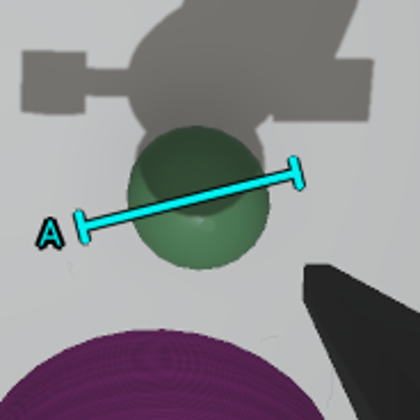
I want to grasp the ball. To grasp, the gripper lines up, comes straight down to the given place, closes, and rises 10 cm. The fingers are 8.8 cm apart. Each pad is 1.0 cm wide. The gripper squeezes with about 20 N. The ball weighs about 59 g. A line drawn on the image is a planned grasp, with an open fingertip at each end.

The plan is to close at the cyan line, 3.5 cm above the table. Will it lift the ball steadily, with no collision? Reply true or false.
true
